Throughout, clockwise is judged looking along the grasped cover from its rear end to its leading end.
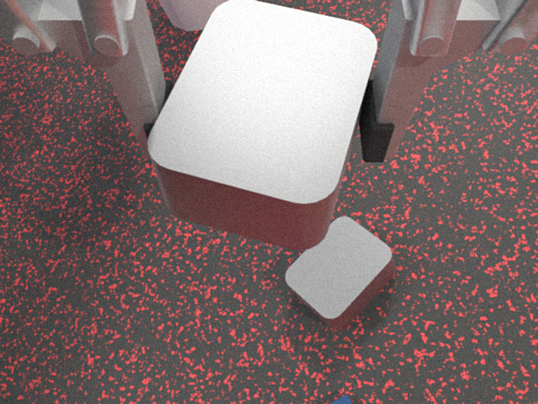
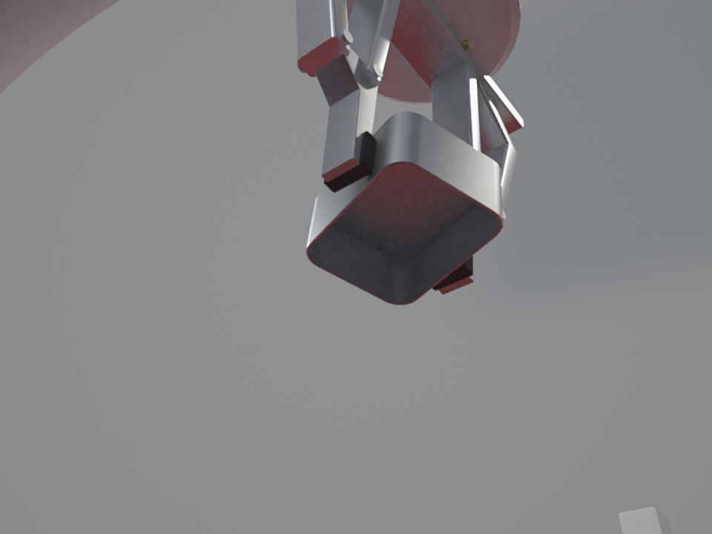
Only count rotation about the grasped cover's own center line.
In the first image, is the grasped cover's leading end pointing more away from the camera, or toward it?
away

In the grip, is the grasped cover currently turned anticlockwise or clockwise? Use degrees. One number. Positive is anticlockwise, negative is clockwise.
-17

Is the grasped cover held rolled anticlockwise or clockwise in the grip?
clockwise
